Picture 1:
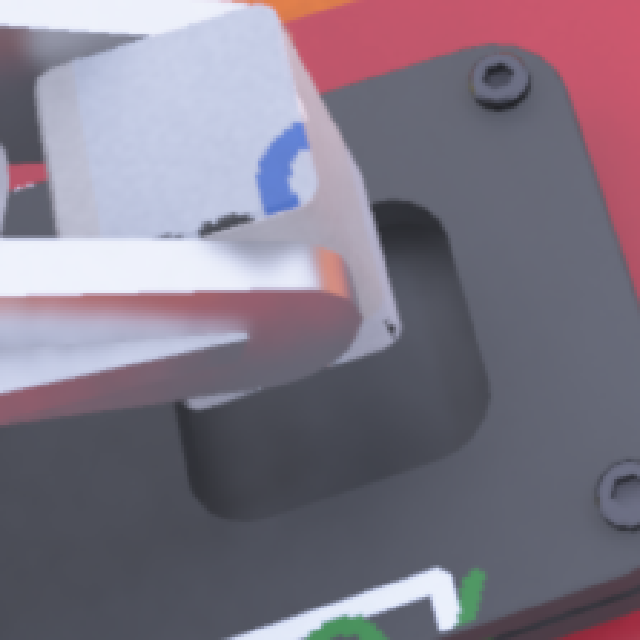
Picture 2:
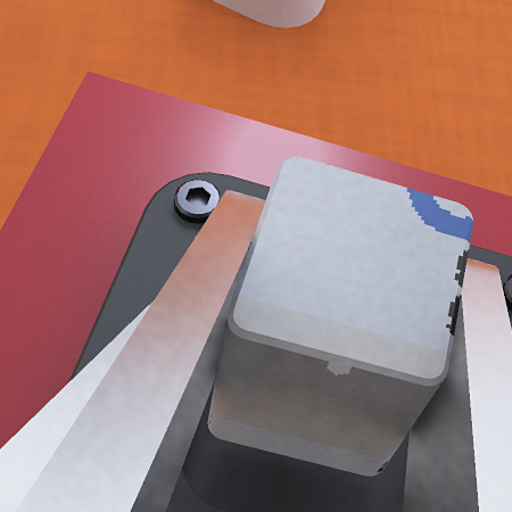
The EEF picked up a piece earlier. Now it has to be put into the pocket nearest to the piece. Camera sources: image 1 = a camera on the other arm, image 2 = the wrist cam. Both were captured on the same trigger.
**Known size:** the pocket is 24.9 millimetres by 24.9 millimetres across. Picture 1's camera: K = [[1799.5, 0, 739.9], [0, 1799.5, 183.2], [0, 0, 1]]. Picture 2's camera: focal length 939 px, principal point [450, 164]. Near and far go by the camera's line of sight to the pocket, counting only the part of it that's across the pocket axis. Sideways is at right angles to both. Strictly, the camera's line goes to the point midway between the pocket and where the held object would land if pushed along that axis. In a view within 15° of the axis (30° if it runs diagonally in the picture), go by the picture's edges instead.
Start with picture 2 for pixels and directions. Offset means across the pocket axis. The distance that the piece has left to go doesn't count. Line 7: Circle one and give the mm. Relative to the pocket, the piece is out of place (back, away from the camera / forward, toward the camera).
Forward, toward the camera, 0.8 mm
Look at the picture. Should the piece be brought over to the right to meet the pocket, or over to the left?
right
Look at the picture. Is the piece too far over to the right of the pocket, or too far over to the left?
left
